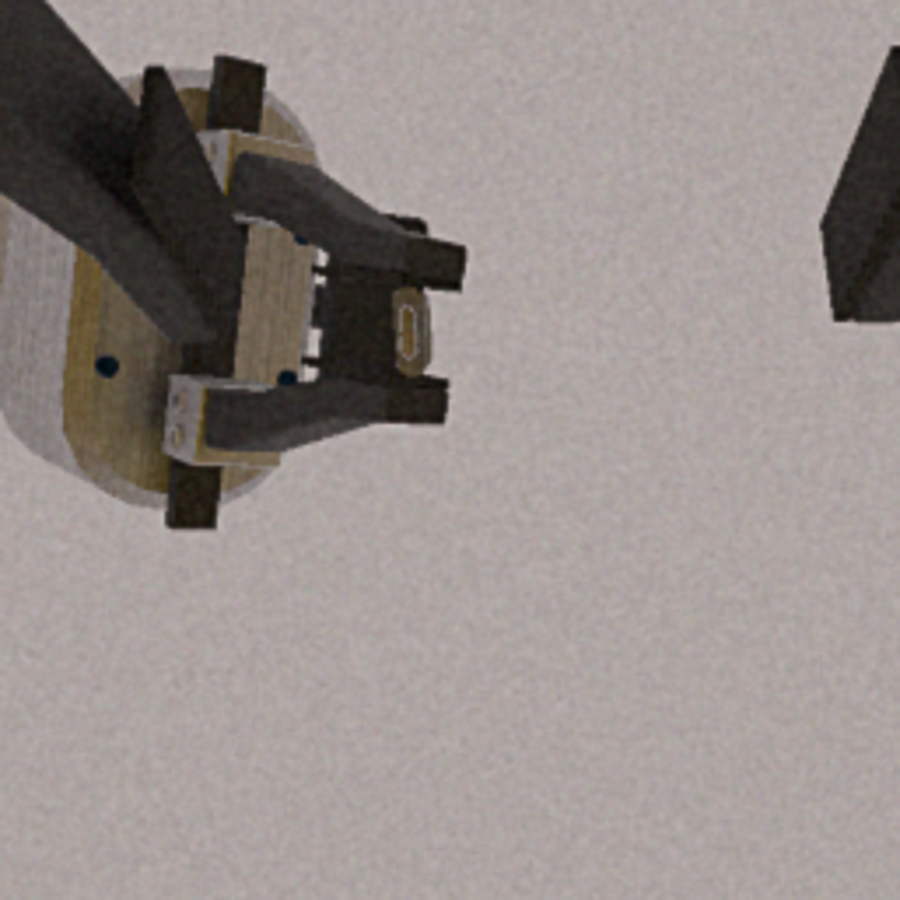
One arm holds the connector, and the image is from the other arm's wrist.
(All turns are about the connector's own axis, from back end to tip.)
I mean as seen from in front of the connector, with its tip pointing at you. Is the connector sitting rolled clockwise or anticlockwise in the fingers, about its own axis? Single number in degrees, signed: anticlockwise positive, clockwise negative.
11
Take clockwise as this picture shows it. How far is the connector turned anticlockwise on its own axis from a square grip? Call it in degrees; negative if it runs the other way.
11
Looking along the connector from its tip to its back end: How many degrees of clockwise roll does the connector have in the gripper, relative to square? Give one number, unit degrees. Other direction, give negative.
-11
